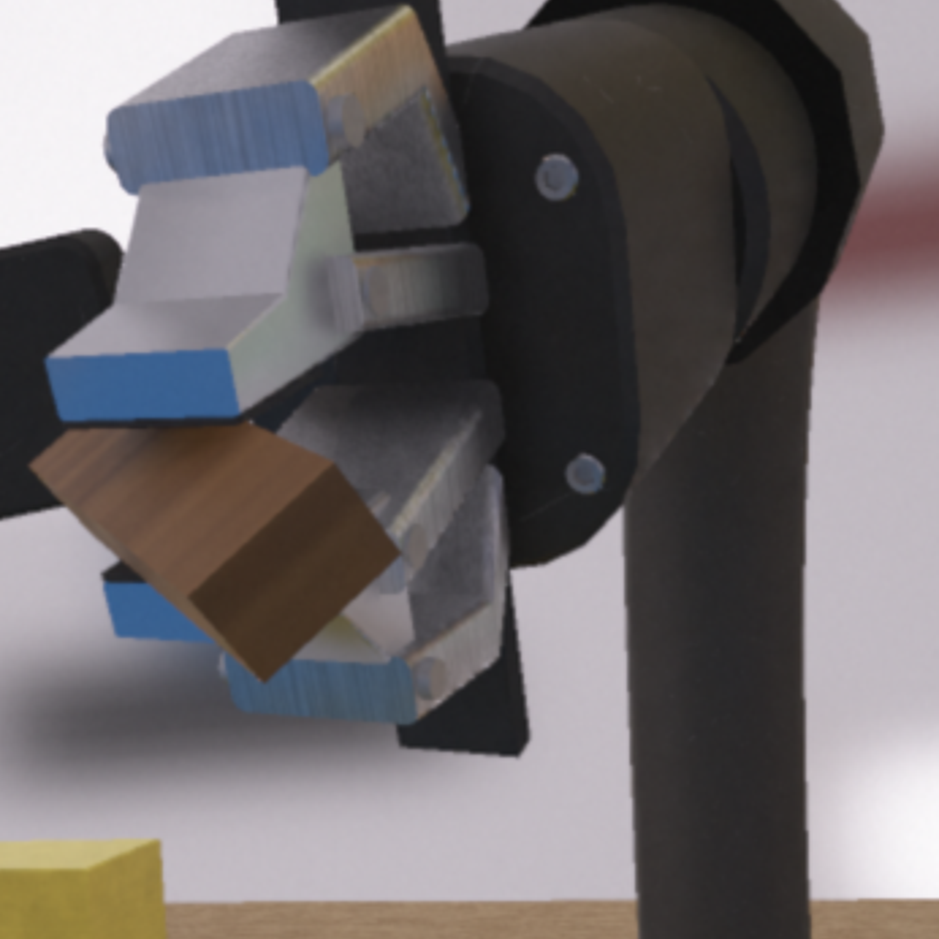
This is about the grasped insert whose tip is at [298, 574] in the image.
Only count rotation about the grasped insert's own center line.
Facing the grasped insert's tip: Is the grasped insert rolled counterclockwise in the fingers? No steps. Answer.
Yes
